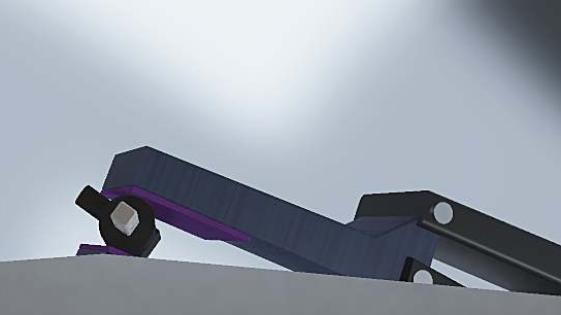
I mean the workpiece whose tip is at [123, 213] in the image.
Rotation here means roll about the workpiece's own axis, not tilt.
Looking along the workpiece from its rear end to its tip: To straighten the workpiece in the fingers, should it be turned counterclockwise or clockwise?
Clockwise
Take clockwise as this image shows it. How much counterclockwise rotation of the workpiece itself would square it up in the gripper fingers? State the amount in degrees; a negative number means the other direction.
+15
